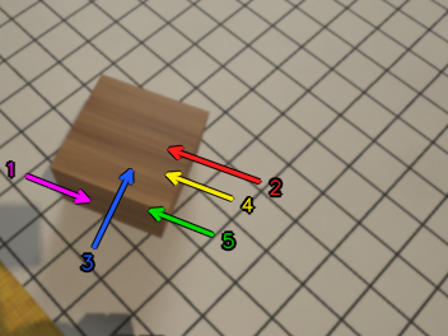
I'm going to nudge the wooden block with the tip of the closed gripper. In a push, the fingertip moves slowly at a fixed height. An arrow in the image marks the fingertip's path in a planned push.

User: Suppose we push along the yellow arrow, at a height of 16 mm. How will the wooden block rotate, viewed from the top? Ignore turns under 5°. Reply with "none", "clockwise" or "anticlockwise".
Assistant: none
